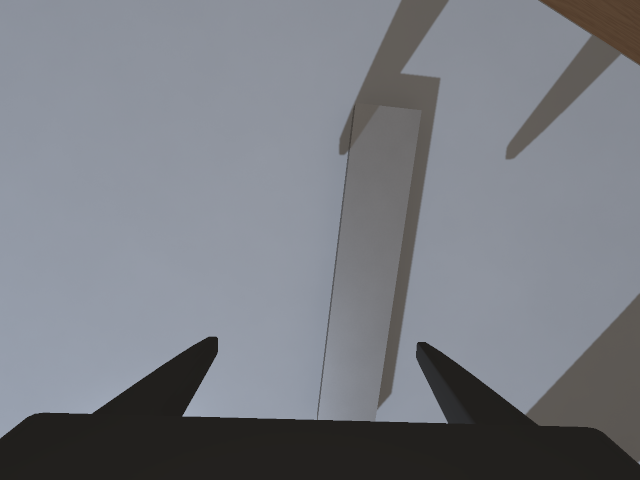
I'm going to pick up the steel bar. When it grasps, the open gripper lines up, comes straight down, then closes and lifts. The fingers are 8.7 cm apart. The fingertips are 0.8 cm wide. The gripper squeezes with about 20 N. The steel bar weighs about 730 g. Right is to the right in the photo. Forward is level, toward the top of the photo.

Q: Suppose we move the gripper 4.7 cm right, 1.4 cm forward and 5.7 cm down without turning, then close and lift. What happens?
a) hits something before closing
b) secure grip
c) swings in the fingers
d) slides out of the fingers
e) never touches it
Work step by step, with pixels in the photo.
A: Open fingertips: (324, 278) and (471, 282)
Their height above the table: 0.7 cm
Way in: clear.
The fingers overlap it by 0.7 cm from their tips.
Width at the pads: 3.4 cm
Once gripped, the pads press on it head-on.
Weight: about 730 g
Center of mass: (363, 277), 0.1 cm horizontally from the middle of where it's gripped
The pads can hold that.
Answer: b

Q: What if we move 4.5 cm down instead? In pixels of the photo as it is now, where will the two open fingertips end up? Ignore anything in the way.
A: (241, 308) and (394, 312)

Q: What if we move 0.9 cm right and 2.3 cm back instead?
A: (239, 392) and (433, 397)

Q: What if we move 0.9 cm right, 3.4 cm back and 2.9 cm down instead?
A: (254, 378) and (416, 382)

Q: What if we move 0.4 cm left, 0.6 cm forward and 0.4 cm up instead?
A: (204, 336) and (409, 342)

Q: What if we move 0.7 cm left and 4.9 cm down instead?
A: (230, 305) and (380, 309)

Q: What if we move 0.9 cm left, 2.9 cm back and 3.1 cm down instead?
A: (220, 368) and (380, 373)
